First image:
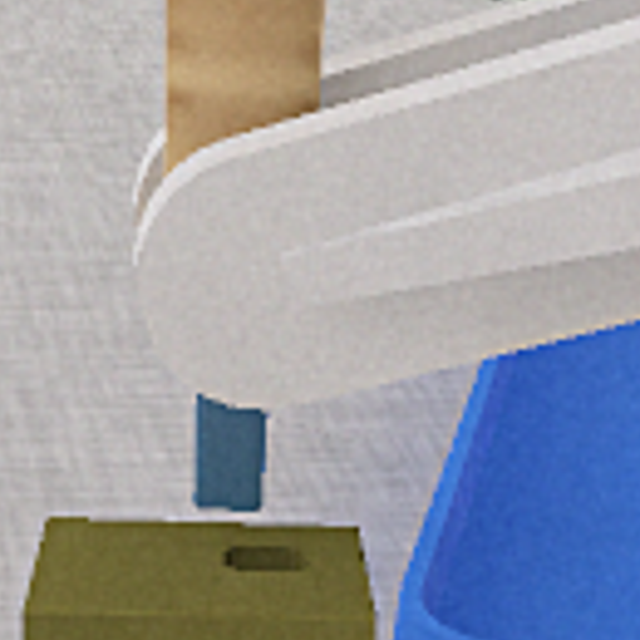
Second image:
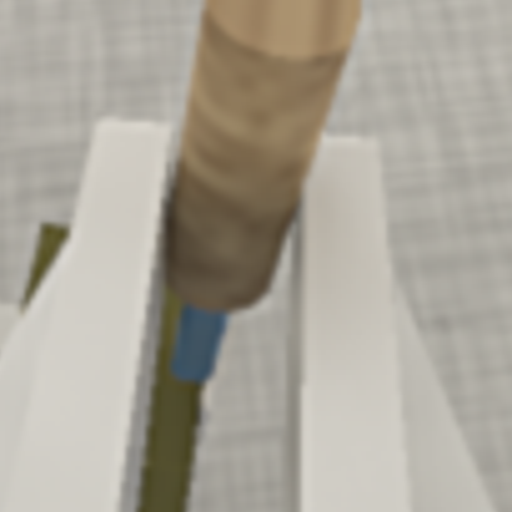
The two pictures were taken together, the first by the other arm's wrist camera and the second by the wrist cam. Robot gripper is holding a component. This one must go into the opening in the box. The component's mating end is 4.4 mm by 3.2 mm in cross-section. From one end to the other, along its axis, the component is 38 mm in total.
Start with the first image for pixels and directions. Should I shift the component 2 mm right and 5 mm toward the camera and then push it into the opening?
Not yet. Swing the component's rear end 3° toward the camera, pivoting on its tip. Then make that move, and guide it straight in.
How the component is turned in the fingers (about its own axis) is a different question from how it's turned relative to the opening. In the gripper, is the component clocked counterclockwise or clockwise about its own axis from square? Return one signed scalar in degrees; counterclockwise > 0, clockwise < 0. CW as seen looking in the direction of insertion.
-3
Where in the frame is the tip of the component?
[228, 503]
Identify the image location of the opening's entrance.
[265, 558]
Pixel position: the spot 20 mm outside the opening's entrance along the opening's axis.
[279, 225]
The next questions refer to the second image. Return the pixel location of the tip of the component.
[194, 356]
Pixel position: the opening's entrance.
[121, 386]
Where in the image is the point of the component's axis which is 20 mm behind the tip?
[236, 187]
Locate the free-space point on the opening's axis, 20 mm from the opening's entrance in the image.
[137, 216]
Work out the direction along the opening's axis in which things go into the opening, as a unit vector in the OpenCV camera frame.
[-0.13, 0.70, 0.70]
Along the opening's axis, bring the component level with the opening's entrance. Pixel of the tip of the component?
[192, 368]
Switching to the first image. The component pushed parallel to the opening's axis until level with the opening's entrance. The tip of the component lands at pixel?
[227, 527]
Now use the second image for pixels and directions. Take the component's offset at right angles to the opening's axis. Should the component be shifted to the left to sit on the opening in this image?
Yes
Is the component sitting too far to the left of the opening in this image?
No
